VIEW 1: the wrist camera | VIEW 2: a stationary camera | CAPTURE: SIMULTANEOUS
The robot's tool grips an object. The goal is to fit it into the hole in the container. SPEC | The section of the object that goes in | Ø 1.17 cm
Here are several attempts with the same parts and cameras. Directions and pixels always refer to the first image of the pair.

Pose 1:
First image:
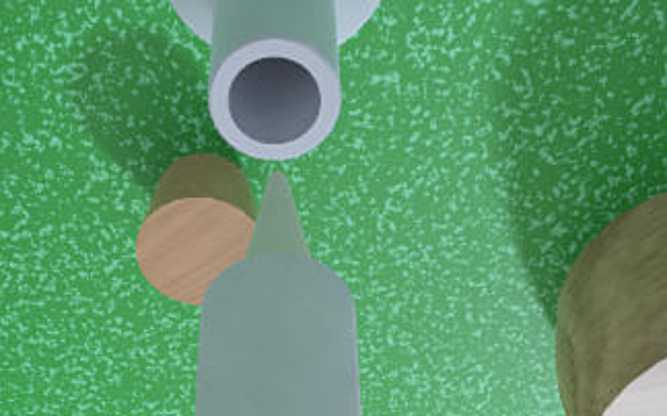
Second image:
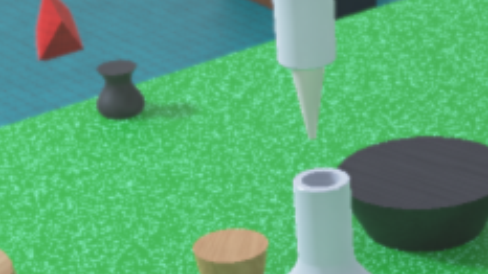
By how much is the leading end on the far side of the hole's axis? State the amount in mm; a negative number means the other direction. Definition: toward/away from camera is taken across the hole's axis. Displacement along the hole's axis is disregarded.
2.4
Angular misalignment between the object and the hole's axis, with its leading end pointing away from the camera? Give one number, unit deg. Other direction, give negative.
0
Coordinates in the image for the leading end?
[277, 178]
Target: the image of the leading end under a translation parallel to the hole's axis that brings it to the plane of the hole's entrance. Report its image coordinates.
[277, 118]

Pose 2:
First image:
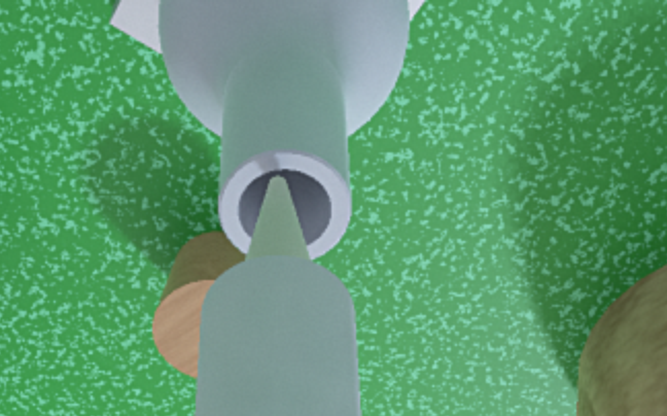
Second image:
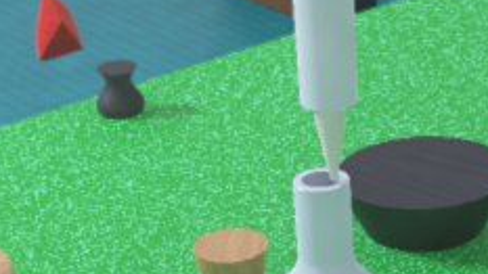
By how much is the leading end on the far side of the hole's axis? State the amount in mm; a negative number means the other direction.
-5.0
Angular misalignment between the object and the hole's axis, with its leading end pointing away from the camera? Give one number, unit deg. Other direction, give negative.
0
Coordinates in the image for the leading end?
[277, 184]
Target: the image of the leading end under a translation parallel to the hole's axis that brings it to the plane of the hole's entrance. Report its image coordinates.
[277, 179]

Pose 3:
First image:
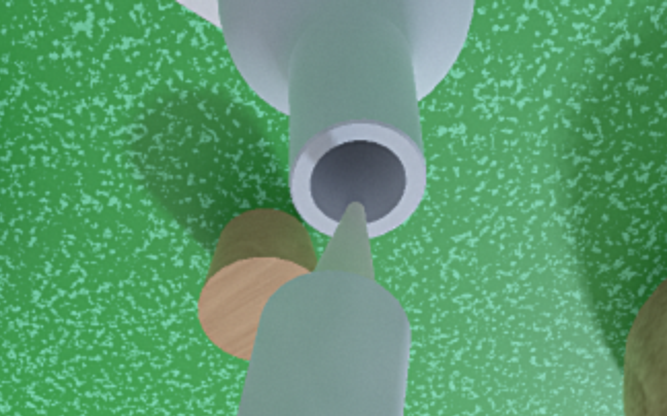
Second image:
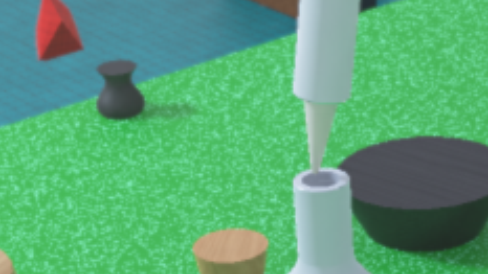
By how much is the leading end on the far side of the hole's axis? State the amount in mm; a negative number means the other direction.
3.0
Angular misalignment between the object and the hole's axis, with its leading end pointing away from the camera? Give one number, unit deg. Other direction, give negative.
4
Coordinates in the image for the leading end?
[355, 209]
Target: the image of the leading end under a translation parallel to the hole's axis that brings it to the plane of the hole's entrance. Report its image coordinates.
[355, 203]

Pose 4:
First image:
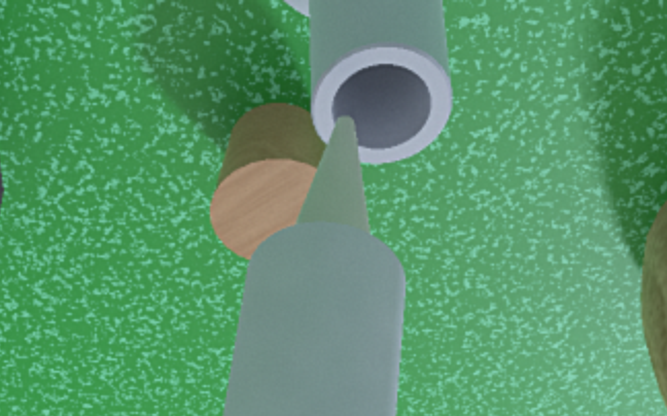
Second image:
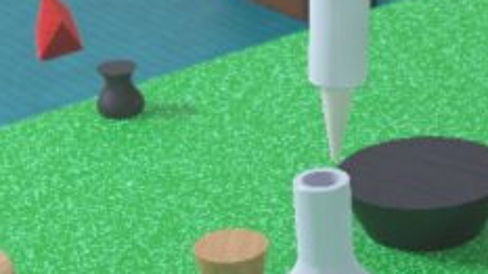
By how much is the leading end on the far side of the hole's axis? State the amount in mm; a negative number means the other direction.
-2.5
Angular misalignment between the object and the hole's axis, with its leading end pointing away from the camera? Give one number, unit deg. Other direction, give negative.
1
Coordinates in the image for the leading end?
[345, 123]
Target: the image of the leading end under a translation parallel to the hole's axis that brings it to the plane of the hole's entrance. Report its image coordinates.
[344, 94]
